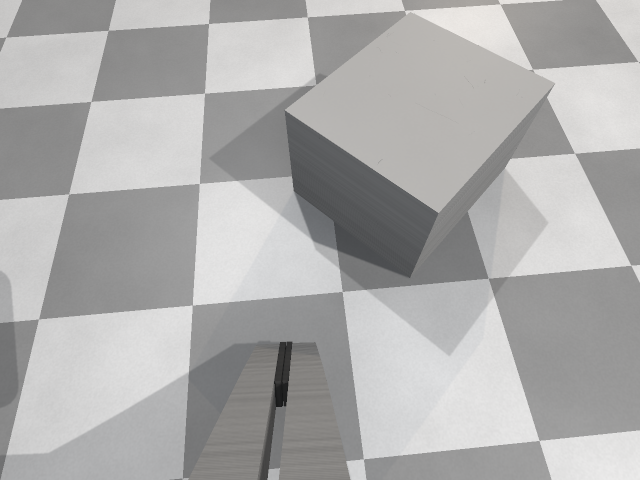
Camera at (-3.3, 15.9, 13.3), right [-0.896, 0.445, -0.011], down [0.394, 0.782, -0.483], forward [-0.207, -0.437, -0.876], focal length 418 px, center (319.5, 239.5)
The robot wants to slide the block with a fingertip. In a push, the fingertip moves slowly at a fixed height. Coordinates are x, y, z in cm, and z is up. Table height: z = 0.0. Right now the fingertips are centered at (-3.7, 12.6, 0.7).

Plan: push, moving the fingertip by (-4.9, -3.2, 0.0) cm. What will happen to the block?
It slides along with almost no turn.

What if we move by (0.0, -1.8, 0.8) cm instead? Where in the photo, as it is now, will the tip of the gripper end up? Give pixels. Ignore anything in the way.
(259, 291)
